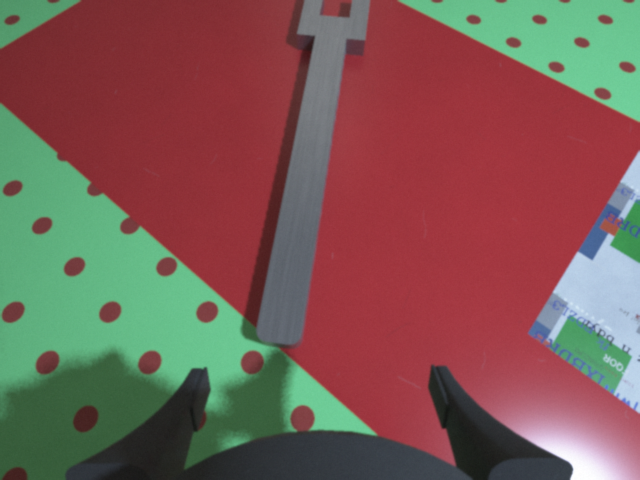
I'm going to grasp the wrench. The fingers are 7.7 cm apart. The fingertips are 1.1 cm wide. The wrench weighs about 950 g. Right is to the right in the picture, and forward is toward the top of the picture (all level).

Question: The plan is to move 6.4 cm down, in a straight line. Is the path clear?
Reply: Yes.

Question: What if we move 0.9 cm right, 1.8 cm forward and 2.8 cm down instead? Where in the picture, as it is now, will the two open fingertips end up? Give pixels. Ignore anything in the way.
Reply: (251, 341) and (428, 339)

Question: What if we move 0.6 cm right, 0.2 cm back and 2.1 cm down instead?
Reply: (237, 388) and (431, 386)
